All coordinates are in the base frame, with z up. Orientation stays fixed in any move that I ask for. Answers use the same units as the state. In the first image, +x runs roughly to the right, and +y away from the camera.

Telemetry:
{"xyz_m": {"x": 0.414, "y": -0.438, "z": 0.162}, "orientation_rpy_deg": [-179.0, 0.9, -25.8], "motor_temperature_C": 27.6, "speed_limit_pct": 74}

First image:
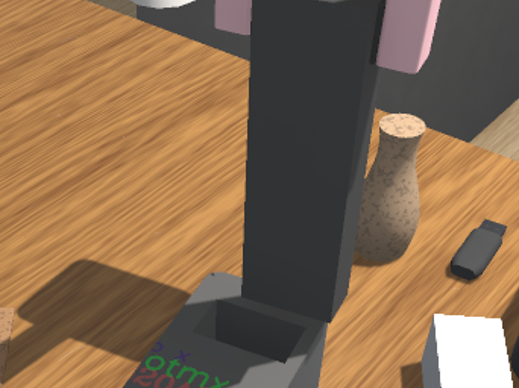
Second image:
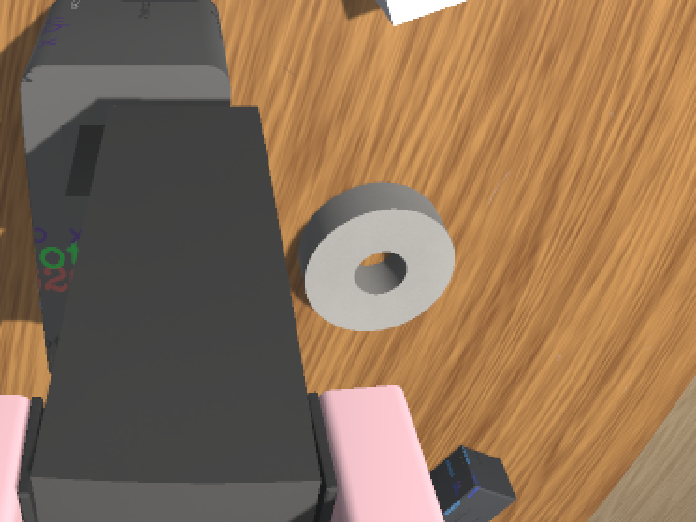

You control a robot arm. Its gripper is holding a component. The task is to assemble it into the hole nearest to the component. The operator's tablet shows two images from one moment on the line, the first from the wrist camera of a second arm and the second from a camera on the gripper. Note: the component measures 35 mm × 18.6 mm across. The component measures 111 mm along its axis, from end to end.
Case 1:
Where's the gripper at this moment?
{"x": 0.414, "y": -0.438, "z": 0.162}
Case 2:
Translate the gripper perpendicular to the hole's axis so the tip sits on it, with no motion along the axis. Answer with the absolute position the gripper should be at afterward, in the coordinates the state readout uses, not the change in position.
{"x": 0.398, "y": -0.444, "z": 0.162}
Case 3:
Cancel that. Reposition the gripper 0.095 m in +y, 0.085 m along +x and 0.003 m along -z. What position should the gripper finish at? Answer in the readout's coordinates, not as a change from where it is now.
{"x": 0.499, "y": -0.343, "z": 0.159}
